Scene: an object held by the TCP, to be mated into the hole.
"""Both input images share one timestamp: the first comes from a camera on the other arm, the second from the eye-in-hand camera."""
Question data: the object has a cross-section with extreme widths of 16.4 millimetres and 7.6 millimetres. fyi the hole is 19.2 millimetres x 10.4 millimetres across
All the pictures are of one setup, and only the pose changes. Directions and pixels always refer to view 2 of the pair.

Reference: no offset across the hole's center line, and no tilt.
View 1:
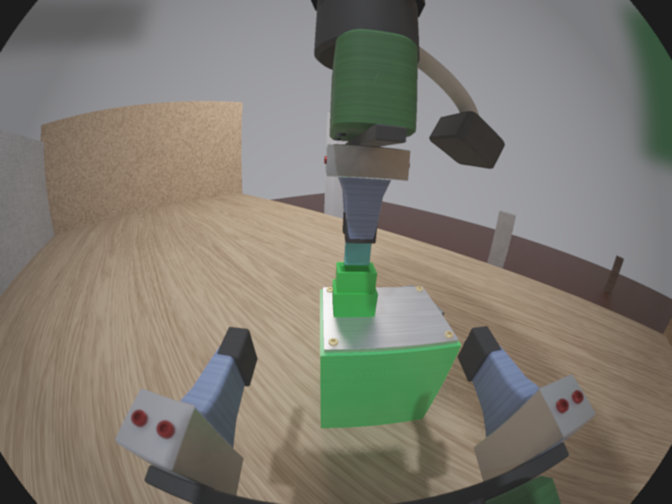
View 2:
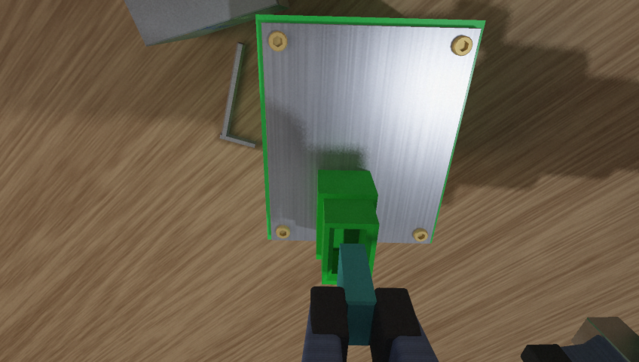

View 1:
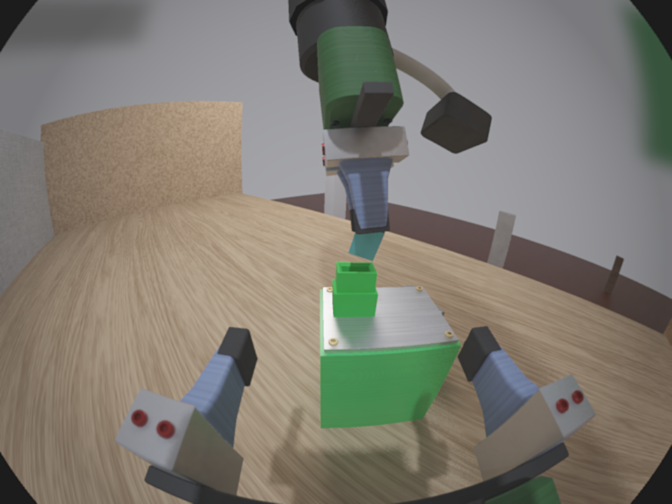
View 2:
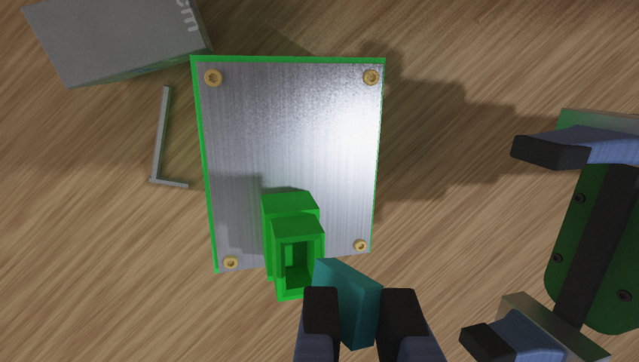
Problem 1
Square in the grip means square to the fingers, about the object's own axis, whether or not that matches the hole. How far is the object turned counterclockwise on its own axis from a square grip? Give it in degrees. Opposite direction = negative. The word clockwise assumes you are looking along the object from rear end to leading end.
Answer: -9

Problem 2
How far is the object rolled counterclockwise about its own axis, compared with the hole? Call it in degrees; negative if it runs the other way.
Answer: -15

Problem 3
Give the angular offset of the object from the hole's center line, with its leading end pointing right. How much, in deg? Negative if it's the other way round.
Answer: -20
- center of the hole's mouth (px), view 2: (300, 268)
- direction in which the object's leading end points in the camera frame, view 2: [-0.53, -0.12, 0.84]
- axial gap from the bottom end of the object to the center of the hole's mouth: 11.3 mm

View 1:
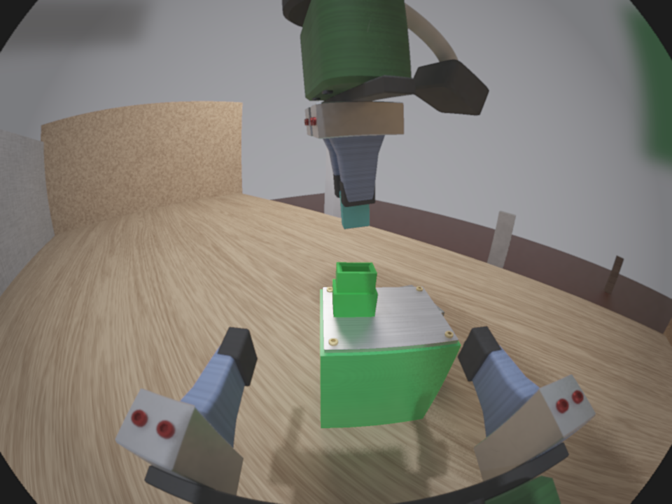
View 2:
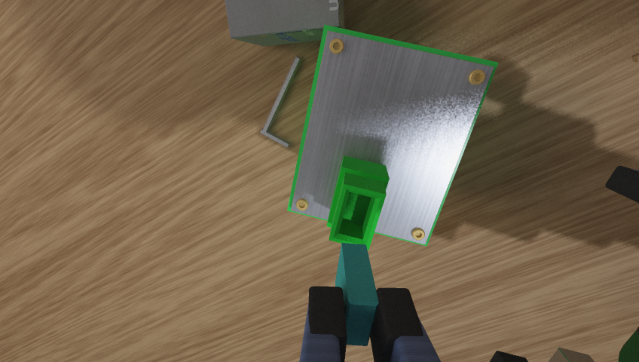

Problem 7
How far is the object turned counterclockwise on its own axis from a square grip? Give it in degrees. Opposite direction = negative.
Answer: -4

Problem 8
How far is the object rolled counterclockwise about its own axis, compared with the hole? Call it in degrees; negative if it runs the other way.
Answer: 6

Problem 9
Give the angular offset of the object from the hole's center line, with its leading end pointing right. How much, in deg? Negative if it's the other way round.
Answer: -7
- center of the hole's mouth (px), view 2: (356, 218)
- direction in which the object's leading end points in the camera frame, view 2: [0.01, -0.45, 0.89]
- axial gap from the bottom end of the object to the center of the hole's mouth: 28.4 mm
